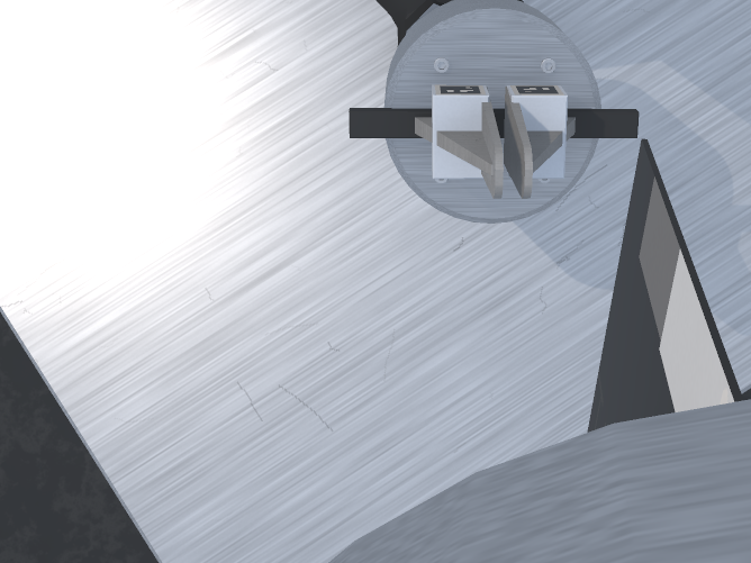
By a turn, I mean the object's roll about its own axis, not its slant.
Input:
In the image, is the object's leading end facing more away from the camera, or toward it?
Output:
Away

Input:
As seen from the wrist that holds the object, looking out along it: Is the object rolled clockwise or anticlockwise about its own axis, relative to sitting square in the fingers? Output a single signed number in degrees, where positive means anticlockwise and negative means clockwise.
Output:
-14
